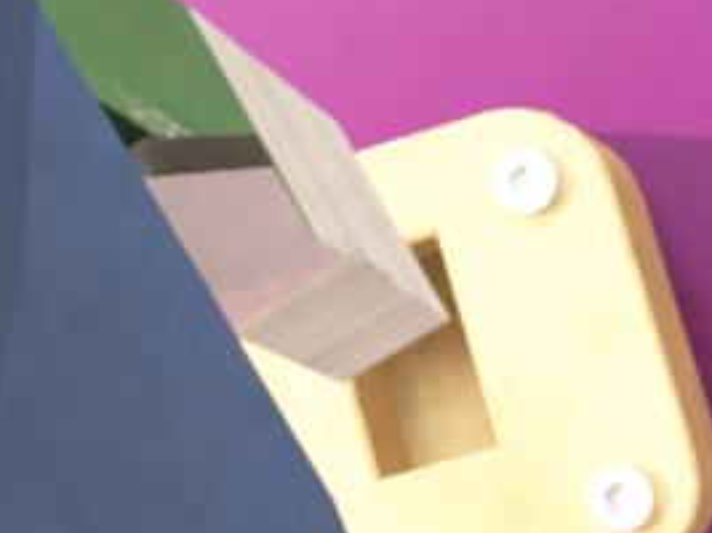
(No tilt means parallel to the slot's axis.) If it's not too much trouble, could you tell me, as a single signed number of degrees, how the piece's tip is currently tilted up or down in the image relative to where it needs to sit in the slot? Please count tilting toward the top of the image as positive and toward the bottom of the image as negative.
-6.6°
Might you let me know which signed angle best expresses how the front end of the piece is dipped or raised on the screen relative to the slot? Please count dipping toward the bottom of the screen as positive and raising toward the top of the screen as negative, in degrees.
+6.6°
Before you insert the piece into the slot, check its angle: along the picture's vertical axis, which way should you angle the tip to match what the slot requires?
Up
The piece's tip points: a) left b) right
b
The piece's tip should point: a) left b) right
a
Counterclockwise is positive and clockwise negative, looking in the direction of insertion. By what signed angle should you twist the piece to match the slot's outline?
-14.7°
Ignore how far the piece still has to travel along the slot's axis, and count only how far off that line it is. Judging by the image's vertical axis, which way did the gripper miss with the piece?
Up
